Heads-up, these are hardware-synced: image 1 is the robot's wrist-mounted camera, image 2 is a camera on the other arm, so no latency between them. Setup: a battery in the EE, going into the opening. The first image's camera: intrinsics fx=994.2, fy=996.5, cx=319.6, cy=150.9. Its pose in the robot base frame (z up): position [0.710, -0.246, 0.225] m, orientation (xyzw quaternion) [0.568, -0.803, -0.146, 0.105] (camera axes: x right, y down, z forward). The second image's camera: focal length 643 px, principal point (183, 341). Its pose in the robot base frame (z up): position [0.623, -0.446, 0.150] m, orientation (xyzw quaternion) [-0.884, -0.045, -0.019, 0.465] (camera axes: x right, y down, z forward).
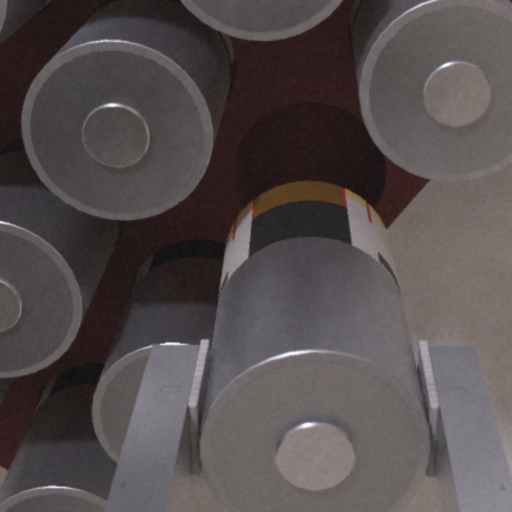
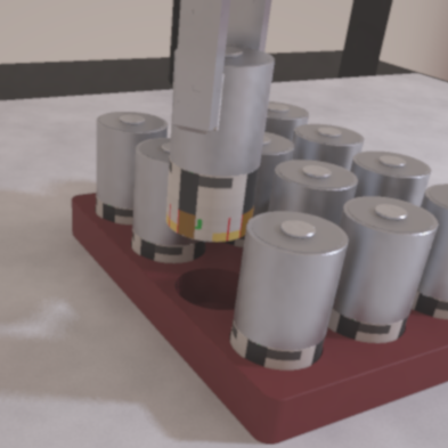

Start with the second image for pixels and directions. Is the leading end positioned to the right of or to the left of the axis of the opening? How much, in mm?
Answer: left, 6.1 mm
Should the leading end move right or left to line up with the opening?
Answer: right
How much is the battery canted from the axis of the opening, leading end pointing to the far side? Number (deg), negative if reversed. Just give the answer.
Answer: 1
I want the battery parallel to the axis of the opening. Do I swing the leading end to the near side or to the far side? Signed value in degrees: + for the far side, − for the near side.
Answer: -1
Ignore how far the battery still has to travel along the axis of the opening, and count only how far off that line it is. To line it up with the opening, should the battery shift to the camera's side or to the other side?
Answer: the camera's side
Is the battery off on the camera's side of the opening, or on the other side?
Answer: the other side
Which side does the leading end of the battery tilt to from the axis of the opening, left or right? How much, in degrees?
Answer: 0 degrees
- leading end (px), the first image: (308, 256)
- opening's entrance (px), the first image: (309, 175)
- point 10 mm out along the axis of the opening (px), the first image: (309, 192)
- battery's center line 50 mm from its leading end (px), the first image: (313, 406)
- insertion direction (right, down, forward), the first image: [0.00, -0.35, 0.94]
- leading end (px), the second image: (208, 222)
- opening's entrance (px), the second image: (216, 288)
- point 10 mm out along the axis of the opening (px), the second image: (219, 266)
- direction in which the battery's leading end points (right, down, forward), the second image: [-0.07, 0.81, 0.59]
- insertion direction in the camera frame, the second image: [-0.08, 0.82, 0.57]
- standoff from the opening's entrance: 27.3 mm
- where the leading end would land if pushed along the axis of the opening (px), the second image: (202, 284)
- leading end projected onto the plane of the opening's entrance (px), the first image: (309, 201)
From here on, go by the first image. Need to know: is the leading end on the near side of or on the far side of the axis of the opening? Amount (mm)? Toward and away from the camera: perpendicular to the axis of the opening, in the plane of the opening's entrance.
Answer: far side, 6.4 mm
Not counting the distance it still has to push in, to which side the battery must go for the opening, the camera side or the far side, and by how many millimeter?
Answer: To the camera side, 6.4 mm.
